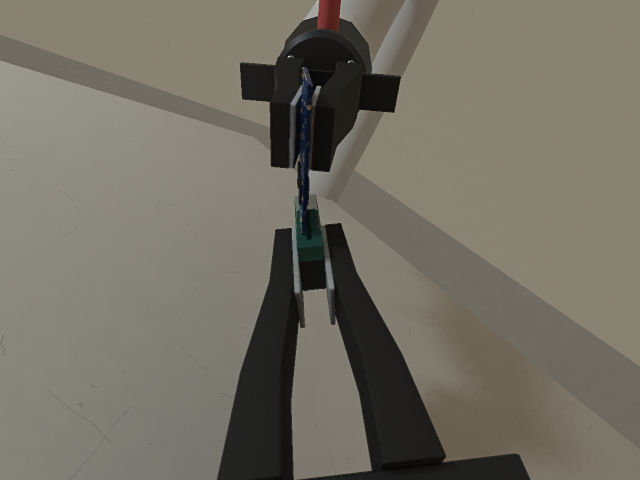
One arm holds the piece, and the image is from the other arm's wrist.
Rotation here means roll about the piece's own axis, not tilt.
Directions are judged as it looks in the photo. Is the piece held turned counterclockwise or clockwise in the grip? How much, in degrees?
Counterclockwise, 9 degrees

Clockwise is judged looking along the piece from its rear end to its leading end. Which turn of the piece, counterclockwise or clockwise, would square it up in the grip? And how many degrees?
Clockwise, 9 degrees

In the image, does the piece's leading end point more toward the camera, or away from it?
Away
